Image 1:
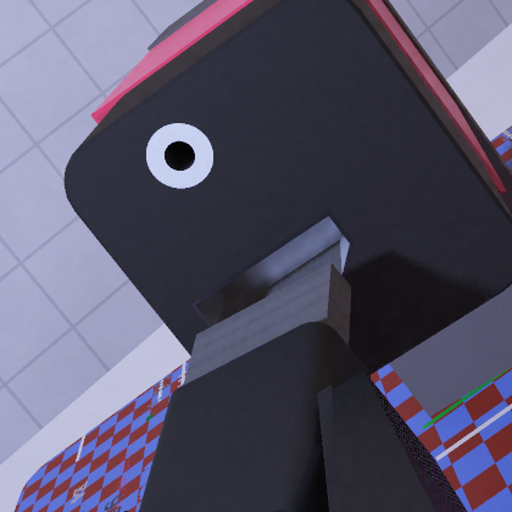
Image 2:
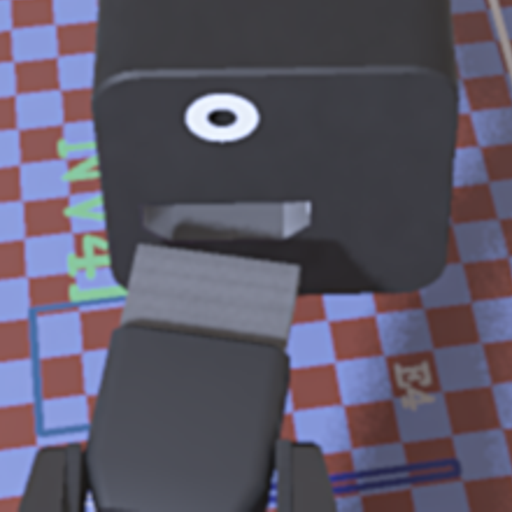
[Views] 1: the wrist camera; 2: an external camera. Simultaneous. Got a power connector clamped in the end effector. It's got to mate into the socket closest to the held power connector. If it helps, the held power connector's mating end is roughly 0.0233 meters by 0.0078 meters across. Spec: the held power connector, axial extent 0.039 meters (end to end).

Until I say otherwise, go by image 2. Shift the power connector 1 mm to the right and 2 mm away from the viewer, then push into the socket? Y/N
No. That move goes the wrong way. Tilt the power connector's back end 10 deg to the right and 8 deg toward the viewer, pivoting on its leading end. Shift the power connector 1 mm to the right and 2 mm toward the viewer. Then guide it straight in.
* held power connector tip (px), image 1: [278, 318]
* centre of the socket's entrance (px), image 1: [278, 283]
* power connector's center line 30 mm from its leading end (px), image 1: [252, 492]
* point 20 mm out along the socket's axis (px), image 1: [272, 351]
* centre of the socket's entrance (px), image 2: [227, 221]
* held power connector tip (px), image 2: [219, 266]
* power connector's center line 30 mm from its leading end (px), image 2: [180, 462]
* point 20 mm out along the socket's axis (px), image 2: [225, 337]
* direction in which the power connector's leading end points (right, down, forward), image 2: [0.14, -0.80, 0.59]
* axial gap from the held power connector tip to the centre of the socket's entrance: 7 mm
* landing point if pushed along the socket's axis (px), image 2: [220, 230]
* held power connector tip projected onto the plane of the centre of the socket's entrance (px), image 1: [280, 297]
